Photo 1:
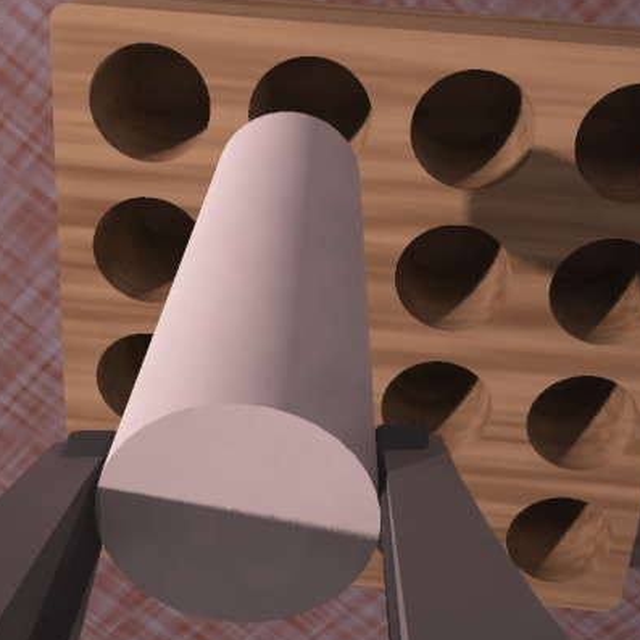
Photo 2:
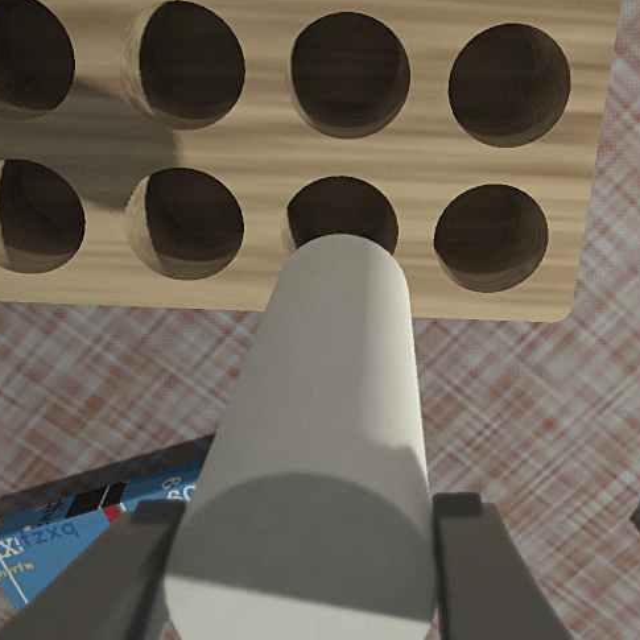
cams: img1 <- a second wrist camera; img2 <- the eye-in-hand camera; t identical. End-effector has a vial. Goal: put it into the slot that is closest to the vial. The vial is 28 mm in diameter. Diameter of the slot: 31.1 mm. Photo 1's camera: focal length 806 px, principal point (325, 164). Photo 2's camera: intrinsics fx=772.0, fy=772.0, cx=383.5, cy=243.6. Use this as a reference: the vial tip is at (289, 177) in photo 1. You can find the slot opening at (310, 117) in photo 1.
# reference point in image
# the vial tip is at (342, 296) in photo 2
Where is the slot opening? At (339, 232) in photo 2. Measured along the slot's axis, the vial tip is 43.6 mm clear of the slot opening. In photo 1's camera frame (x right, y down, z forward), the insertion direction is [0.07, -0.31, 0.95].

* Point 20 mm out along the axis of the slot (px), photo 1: (302, 140)
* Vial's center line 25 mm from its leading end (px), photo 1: (280, 234)
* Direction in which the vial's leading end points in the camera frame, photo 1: [0.02, -0.37, 0.93]
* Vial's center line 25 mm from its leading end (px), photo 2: (335, 344)
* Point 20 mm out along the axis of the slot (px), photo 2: (339, 259)
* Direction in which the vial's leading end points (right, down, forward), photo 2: [0.00, -0.28, 0.96]
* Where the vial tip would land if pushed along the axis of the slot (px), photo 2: (341, 230)
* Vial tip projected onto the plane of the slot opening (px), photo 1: (308, 120)
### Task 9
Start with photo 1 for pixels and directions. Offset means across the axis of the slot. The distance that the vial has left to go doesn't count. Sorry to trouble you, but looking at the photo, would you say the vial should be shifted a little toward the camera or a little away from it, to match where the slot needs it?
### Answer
toward
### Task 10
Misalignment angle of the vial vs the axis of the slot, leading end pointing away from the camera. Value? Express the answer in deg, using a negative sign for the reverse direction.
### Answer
-2
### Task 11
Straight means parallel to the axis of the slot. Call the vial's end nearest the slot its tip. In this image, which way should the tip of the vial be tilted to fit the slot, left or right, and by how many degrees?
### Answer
Right, 4 degrees
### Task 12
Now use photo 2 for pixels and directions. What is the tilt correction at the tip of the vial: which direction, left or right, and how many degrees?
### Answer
Left, 3°
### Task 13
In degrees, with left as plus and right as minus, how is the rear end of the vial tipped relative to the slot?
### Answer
+3°
